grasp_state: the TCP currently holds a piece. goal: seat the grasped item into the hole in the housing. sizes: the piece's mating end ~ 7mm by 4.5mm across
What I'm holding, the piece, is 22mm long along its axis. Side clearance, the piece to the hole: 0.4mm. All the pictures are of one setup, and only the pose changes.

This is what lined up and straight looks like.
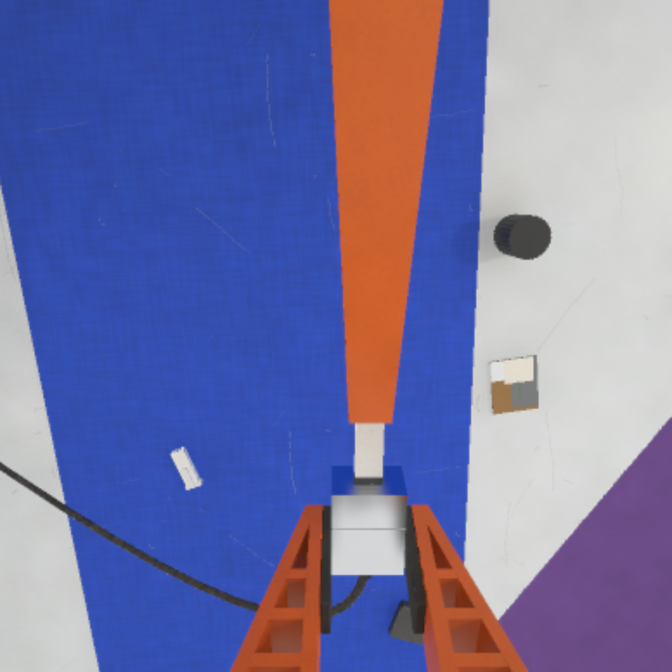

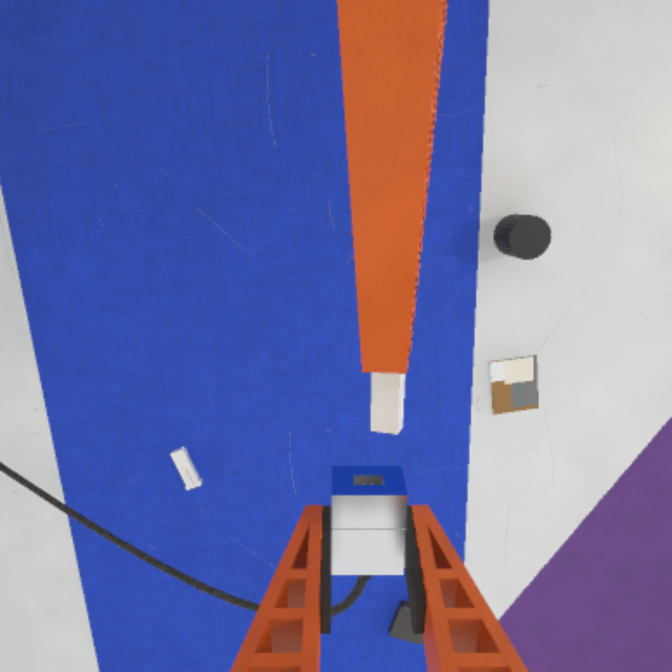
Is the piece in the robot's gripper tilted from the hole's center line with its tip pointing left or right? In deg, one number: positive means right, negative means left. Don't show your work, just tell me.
0.0
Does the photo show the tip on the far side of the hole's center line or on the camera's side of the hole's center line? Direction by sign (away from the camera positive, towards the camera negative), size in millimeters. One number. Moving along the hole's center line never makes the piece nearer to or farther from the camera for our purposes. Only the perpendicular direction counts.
1
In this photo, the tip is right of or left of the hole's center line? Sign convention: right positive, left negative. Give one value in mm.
4
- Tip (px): [386, 429]
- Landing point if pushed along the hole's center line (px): [384, 479]

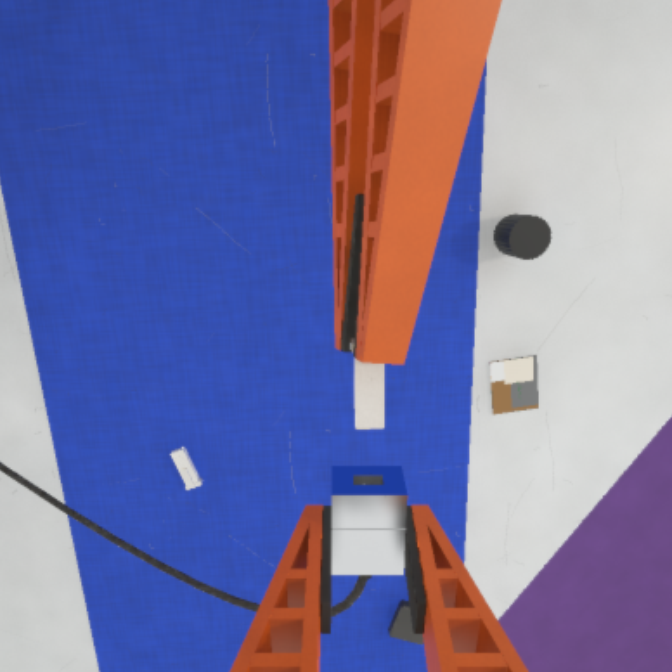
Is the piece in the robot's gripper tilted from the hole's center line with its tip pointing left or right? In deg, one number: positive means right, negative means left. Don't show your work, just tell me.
1.4
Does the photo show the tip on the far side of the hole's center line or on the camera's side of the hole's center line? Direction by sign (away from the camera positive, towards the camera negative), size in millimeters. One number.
0
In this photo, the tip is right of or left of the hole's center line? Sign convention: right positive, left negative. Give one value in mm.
0
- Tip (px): [369, 426]
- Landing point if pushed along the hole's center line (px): [368, 479]

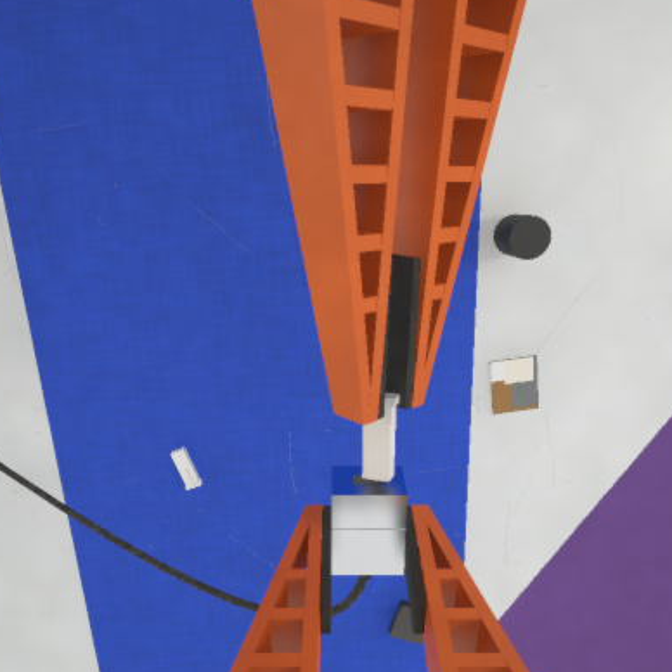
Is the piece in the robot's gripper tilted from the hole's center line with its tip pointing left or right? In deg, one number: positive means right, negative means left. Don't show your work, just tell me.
0.2
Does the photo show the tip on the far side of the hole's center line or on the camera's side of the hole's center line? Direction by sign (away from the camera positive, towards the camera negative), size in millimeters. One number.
-2
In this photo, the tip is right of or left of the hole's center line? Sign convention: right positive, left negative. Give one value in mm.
3
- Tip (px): [378, 477]
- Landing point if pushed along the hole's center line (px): [377, 483]

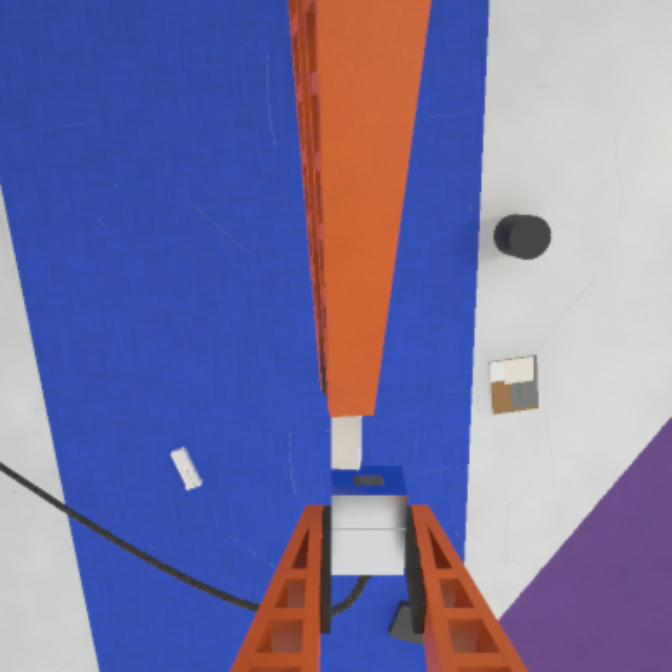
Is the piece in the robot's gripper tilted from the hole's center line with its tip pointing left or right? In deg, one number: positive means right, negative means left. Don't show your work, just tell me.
-0.1
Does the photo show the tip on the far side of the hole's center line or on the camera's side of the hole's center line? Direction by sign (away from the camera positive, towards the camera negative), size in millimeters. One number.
-1
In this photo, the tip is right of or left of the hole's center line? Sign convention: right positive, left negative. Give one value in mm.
-6
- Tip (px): [346, 465]
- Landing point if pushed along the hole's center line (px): [346, 481]

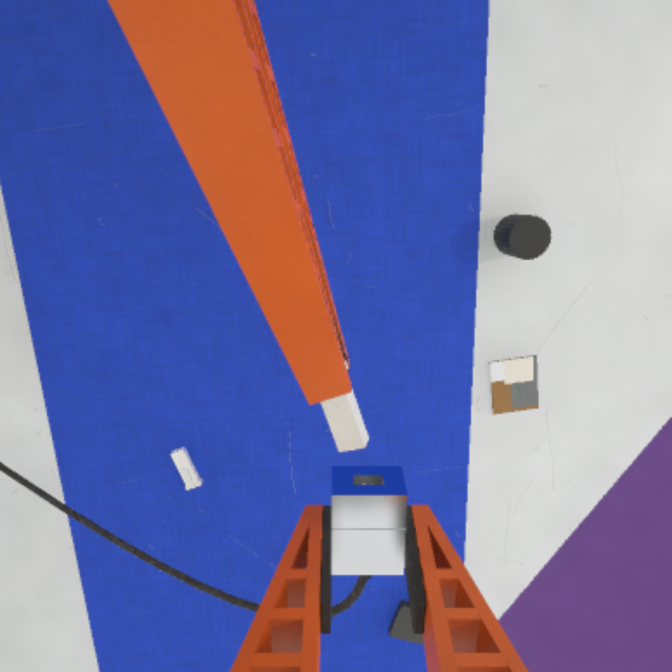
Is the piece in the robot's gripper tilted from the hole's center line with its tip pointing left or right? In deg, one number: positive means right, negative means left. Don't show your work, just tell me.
18.1
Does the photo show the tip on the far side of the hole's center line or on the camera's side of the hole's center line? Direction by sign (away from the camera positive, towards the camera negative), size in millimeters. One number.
-1
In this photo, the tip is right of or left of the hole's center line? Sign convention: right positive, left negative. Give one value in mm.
-4
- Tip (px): [354, 446]
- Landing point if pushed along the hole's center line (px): [353, 481]

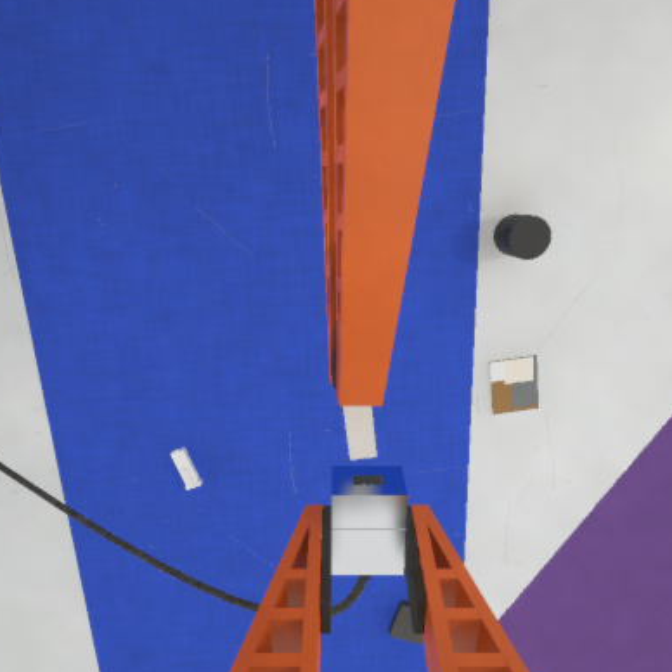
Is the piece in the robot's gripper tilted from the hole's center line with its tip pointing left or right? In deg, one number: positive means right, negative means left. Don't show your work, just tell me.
6.6
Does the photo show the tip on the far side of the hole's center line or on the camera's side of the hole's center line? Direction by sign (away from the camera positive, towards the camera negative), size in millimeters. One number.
5
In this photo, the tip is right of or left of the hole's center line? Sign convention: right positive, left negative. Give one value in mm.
-1
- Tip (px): [362, 454]
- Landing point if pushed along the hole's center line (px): [362, 471]

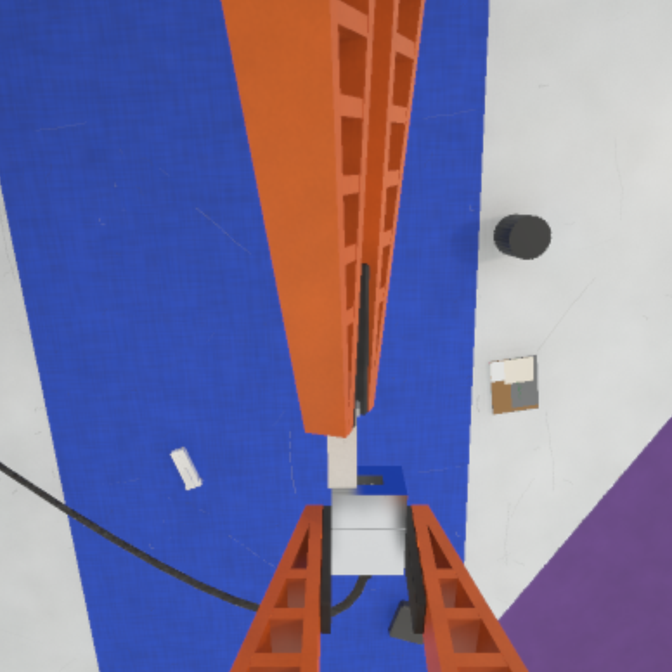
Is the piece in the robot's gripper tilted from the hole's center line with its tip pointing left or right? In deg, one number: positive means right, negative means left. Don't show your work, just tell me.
0.6
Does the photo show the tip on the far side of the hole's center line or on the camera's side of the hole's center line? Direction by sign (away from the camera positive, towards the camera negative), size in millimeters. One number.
-3
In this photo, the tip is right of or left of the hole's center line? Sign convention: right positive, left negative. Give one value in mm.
-7
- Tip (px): [342, 484]
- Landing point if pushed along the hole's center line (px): [342, 485]
